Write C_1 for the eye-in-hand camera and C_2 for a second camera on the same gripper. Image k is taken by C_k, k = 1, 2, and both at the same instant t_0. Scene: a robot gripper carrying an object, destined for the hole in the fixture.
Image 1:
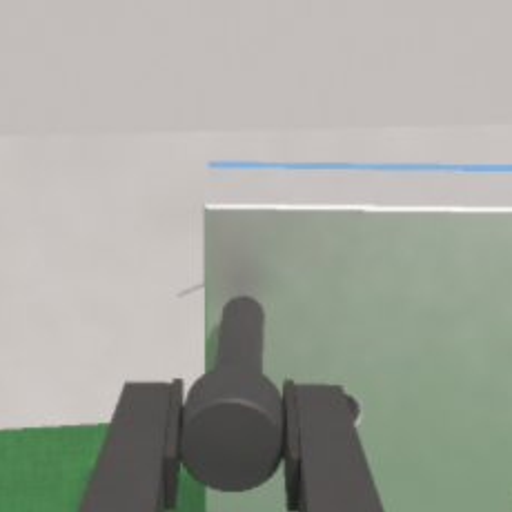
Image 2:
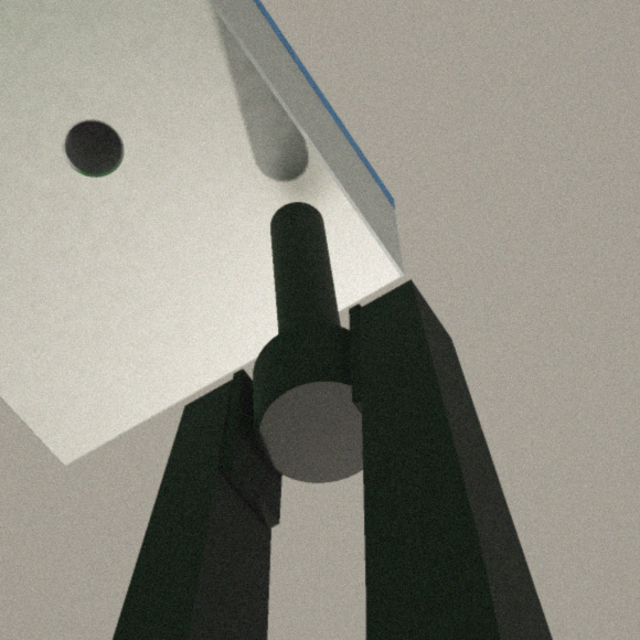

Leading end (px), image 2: (297, 226)
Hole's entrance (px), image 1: (339, 413)
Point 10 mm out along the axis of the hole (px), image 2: (82, 174)
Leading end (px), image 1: (243, 316)
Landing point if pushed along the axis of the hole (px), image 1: (243, 301)
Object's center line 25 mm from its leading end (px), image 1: (238, 368)
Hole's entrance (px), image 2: (93, 148)
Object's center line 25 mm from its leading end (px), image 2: (307, 309)
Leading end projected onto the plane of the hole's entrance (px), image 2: (297, 207)

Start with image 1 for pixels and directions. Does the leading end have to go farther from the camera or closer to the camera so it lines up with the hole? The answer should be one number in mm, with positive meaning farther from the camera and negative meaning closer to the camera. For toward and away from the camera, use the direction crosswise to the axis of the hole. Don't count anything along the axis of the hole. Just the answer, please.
28.5
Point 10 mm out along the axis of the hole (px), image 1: (344, 437)

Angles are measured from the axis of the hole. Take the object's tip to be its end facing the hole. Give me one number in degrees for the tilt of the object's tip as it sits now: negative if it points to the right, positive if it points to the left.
-2°

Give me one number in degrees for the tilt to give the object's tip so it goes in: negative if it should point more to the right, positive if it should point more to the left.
+2°
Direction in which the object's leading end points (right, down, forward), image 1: [0.05, -0.40, 0.91]

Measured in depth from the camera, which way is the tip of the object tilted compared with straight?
Away from the camera

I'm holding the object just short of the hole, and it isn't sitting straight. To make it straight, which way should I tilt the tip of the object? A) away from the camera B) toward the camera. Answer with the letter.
B
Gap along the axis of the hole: 7.1 mm
